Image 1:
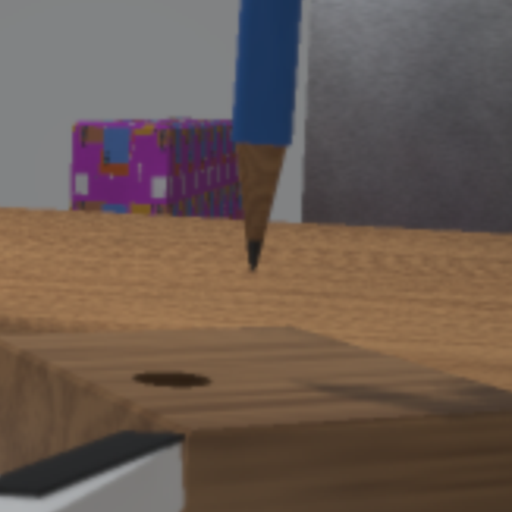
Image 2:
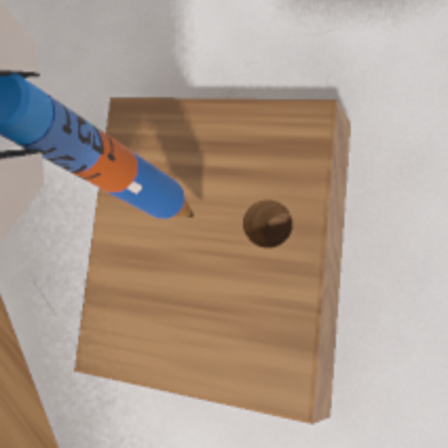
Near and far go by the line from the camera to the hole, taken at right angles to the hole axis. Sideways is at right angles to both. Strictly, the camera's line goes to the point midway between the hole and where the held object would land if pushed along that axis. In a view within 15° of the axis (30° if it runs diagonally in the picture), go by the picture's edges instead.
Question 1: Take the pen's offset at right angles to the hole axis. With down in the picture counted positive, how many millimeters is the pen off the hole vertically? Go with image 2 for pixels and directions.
7 mm
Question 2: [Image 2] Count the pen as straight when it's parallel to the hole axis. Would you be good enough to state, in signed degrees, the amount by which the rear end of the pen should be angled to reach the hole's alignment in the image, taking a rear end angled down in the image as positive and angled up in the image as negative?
+2.3°
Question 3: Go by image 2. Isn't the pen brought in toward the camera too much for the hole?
No
